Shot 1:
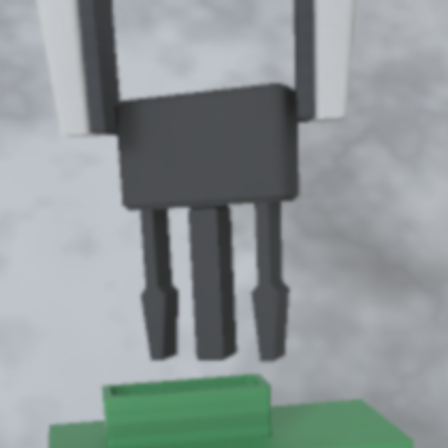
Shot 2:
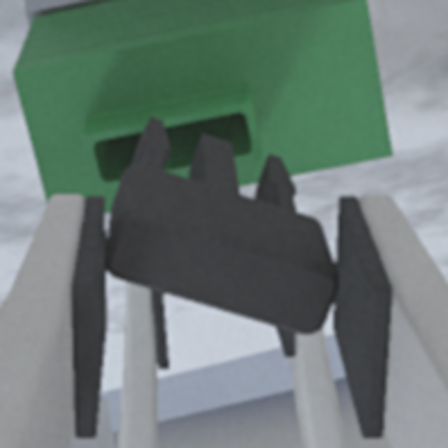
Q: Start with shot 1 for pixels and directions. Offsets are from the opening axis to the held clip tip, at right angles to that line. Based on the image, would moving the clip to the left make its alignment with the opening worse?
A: No
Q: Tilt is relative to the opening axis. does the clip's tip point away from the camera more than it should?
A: no
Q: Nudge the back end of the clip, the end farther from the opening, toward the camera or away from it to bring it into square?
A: Toward the camera
